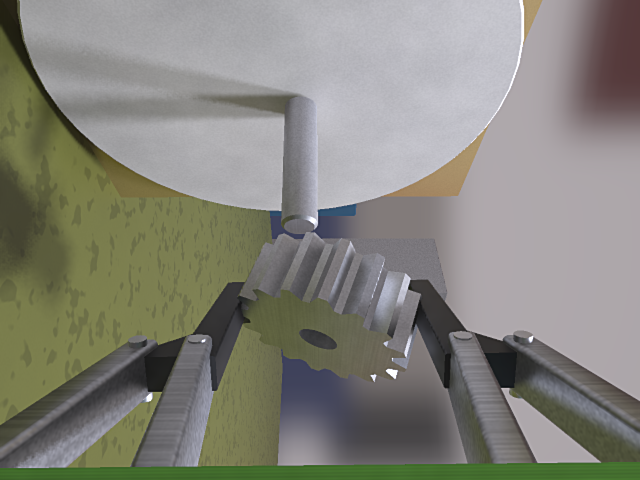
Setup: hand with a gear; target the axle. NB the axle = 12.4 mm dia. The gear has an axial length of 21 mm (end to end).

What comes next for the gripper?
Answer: Swing the gear's back end 20.1° right and 5.2° away from the camera, pivoting on its leading end. Move the gear 13 mm left and 12 mm toward the camera. Then slide it straight on.
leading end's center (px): (338, 285)
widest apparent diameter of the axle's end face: 30 px
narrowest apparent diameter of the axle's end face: 15 px
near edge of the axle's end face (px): (298, 218)
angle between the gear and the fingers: 46.0°
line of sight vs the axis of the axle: 60.1°
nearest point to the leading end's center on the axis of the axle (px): (298, 271)
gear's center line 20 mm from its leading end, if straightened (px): (340, 342)
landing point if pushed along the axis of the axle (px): (337, 242)
